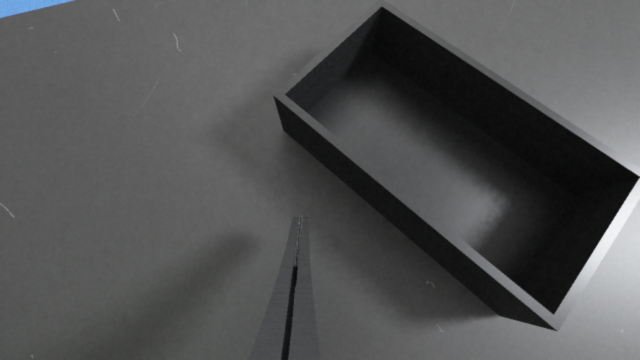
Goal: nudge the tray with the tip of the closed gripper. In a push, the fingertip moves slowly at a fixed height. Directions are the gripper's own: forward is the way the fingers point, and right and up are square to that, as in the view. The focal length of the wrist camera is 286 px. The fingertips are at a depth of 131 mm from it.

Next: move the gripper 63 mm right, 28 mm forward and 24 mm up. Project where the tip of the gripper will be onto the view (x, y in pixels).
(428, 149)

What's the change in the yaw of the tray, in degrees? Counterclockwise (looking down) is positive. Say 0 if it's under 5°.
0
